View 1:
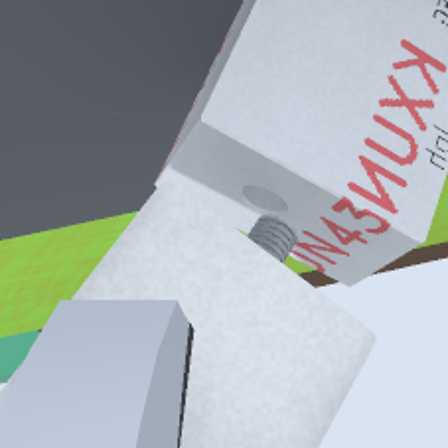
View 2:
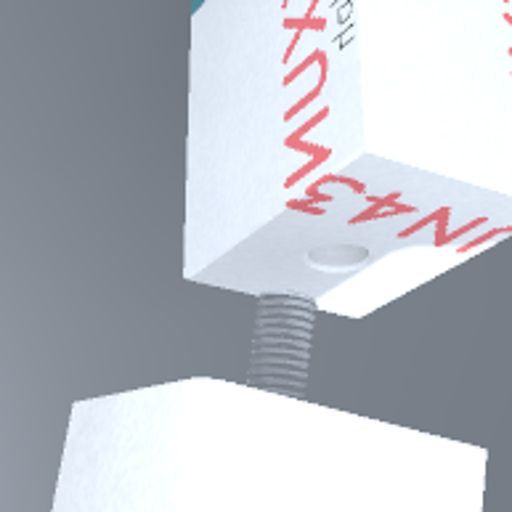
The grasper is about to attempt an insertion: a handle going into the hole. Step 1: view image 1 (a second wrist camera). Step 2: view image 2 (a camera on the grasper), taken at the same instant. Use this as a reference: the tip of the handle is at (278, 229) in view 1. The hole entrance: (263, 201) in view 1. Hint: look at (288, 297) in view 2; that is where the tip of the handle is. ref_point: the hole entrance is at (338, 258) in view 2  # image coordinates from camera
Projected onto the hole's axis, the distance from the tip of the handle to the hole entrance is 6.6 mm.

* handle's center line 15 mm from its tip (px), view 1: (221, 315)
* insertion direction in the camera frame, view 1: [0.29, -0.86, 0.41]
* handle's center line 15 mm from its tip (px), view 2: (266, 451)
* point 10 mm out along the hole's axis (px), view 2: (342, 348)
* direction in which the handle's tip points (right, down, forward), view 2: [0.15, -0.92, 0.37]
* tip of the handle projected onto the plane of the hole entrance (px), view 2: (287, 236)
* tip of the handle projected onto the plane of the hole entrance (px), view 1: (295, 188)
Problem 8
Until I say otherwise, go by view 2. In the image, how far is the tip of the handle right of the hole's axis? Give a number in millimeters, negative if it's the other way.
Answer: -5
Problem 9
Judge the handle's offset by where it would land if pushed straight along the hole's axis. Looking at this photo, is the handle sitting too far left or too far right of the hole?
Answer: It's sitting too far left.
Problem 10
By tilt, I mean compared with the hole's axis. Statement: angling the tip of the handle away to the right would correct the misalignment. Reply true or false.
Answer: false
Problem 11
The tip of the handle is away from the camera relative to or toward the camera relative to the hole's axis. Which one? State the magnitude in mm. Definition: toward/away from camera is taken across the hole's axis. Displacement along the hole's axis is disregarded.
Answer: toward, 6 mm
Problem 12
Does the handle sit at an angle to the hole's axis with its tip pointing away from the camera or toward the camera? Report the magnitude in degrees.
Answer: toward, 7°
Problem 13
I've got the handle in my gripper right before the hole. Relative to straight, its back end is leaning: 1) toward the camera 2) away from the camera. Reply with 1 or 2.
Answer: 2
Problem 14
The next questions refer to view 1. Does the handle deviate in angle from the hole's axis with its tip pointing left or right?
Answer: right
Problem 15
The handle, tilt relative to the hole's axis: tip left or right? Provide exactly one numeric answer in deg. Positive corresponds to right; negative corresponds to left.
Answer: 10
